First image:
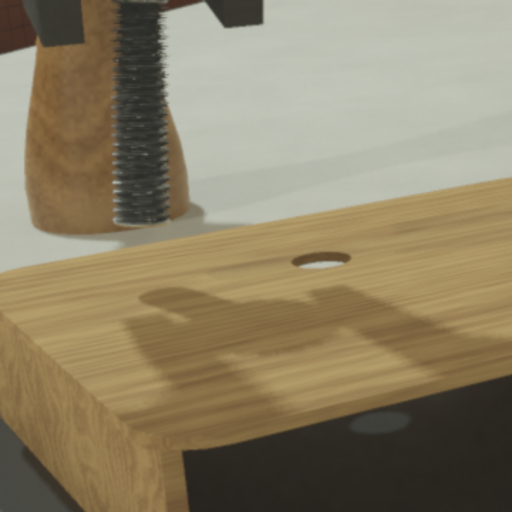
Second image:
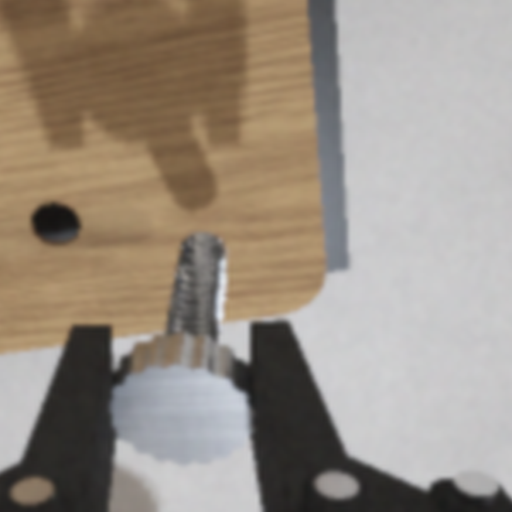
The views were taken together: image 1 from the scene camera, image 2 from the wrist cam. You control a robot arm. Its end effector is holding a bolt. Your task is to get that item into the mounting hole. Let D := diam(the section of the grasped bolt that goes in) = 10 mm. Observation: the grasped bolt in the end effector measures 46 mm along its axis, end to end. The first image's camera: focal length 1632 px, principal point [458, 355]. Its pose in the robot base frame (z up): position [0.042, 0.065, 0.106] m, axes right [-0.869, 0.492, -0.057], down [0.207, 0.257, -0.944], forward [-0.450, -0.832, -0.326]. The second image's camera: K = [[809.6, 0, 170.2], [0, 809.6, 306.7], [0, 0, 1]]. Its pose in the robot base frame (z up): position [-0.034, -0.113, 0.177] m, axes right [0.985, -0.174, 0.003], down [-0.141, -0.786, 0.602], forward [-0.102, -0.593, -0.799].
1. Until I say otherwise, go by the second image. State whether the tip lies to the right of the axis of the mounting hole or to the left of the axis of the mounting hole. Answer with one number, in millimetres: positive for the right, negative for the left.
+31.2
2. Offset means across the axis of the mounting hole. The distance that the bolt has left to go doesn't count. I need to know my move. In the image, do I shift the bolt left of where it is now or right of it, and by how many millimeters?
Left of it, 31.2 mm
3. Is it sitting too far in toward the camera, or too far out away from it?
Too far in toward the camera
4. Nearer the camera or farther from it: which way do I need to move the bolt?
Farther from it.
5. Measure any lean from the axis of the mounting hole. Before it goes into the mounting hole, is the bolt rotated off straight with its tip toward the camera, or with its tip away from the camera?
It's rotated with its tip toward the camera.
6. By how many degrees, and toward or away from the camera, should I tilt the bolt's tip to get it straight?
4 degrees, away from the camera.
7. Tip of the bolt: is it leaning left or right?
Right.
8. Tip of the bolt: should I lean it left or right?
Left.
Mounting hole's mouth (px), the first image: [321, 259]
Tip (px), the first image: [142, 223]
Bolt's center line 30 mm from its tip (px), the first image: [139, 47]
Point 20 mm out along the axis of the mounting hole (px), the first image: [311, 151]
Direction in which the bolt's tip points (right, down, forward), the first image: [-0.03, 0.97, 0.24]
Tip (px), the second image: [203, 250]
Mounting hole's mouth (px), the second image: [55, 224]
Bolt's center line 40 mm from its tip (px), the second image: [183, 392]
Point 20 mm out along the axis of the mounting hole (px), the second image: [44, 277]
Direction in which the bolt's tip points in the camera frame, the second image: [0.11, -0.64, 0.76]
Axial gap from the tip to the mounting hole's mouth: 11.4 mm
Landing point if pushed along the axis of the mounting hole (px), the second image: [201, 221]
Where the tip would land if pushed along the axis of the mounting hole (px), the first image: [149, 286]
